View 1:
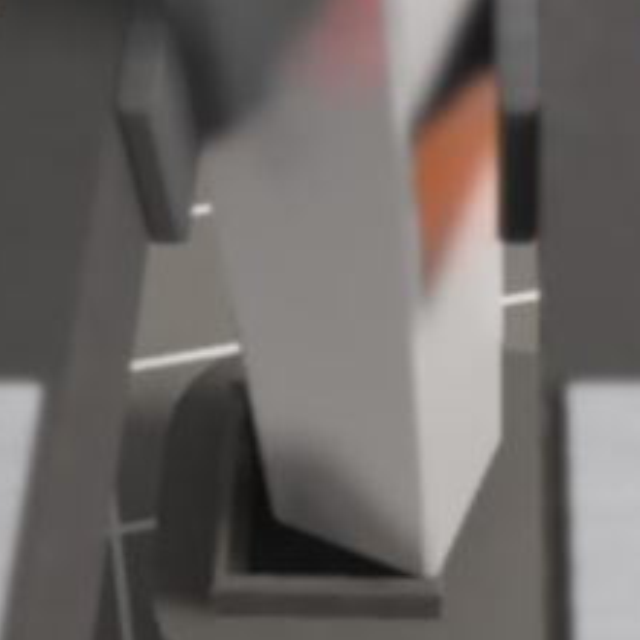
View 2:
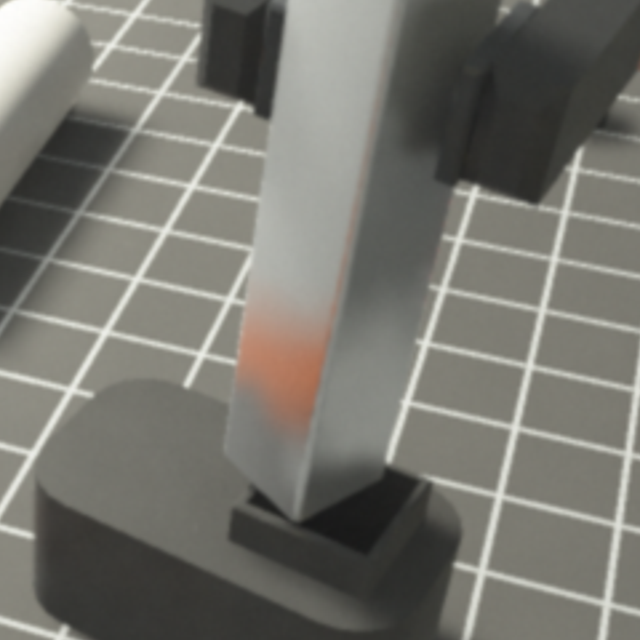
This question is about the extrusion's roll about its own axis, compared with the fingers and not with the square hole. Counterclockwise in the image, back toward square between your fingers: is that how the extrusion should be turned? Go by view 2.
Yes
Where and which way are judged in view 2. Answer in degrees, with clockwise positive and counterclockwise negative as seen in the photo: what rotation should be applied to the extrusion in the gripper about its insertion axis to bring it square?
-23°
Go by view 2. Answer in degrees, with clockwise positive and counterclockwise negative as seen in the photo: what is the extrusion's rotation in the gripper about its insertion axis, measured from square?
+23°
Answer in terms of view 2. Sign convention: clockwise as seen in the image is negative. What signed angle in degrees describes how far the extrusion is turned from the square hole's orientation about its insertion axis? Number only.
-23
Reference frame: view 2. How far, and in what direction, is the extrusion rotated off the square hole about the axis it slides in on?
23 degrees clockwise
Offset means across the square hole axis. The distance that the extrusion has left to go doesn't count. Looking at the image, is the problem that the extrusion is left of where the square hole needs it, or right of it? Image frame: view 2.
It's left of it.
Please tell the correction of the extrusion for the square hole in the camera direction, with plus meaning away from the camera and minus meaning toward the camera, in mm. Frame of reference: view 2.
-2 mm
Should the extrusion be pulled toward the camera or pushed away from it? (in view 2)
pulled
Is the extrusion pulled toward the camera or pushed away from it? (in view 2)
pushed
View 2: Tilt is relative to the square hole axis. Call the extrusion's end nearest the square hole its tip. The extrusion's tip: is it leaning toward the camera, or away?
away
